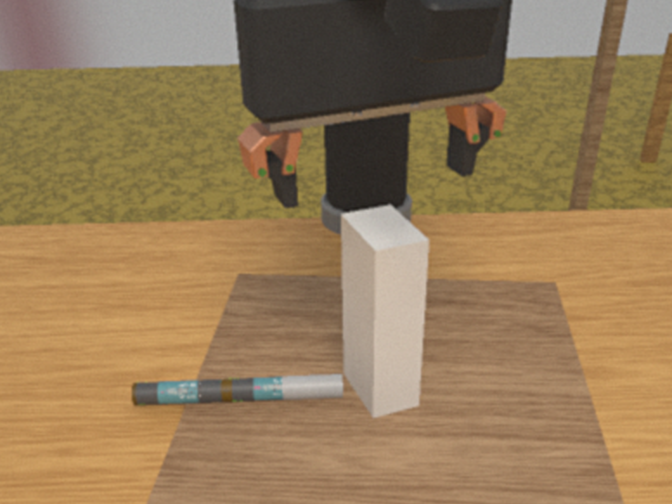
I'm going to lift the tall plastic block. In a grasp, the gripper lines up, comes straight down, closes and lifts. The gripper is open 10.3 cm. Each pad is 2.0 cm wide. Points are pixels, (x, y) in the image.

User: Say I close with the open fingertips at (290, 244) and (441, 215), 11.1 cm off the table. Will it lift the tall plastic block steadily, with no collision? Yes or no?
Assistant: Yes
